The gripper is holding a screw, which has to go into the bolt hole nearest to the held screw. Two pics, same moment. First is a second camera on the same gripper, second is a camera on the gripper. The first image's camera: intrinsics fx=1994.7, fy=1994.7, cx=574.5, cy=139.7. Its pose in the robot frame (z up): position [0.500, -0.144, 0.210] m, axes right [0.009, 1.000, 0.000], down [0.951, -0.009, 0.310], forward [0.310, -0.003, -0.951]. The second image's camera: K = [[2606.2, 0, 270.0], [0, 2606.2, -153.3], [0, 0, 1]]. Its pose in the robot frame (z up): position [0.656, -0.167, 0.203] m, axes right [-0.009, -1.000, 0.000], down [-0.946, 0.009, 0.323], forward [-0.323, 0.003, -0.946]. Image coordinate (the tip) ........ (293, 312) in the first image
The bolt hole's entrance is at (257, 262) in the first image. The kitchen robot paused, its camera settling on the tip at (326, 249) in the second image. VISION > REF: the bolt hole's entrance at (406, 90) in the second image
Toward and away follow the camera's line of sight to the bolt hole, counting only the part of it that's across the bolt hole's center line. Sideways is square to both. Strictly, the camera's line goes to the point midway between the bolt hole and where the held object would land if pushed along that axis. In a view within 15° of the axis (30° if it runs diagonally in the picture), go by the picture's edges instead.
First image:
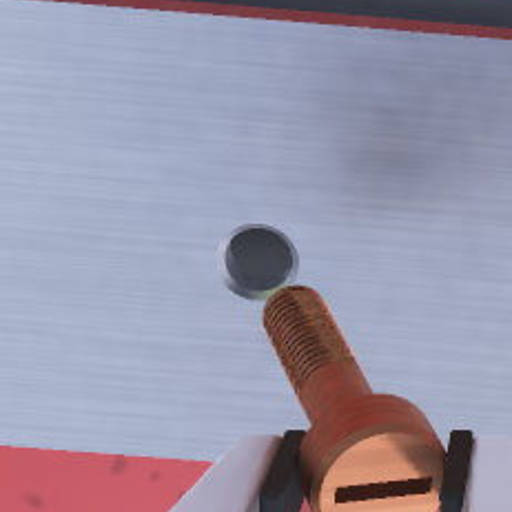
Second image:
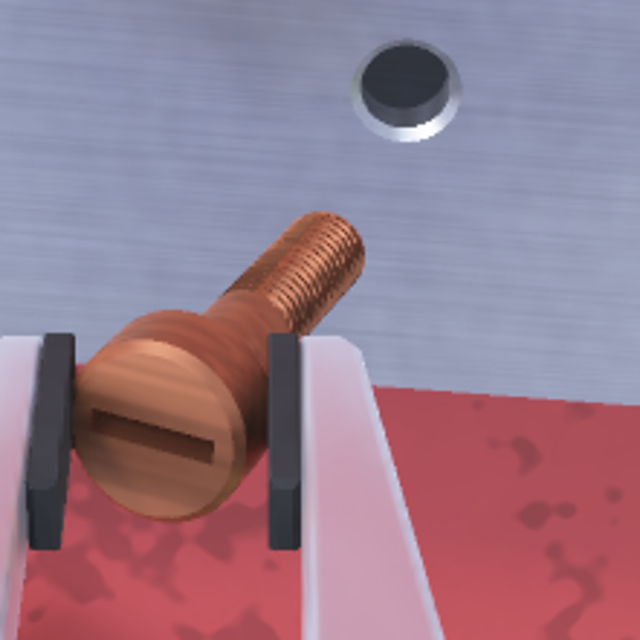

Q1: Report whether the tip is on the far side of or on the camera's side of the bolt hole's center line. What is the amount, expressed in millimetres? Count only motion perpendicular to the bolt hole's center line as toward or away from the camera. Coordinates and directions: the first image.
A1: Camera's side, 5.2 mm
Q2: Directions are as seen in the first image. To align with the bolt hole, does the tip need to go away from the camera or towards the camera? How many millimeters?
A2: Away, 5.2 mm
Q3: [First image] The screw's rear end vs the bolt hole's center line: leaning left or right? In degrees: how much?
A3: Right, 21°
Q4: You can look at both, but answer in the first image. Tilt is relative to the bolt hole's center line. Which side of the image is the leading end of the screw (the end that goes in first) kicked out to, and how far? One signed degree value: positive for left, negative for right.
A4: 21°
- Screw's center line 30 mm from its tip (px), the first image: (381, 485)
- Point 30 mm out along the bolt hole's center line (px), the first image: (205, 389)
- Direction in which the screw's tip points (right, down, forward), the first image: [-0.35, -0.38, 0.86]
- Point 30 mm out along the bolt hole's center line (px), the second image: (429, 281)
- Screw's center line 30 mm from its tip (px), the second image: (155, 431)
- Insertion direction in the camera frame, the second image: [0.00, -0.32, 0.95]
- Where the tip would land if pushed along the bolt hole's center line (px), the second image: (321, 126)
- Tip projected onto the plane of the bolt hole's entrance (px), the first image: (319, 234)
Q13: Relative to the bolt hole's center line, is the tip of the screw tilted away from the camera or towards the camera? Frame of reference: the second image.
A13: Away
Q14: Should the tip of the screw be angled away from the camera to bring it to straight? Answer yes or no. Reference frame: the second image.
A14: no
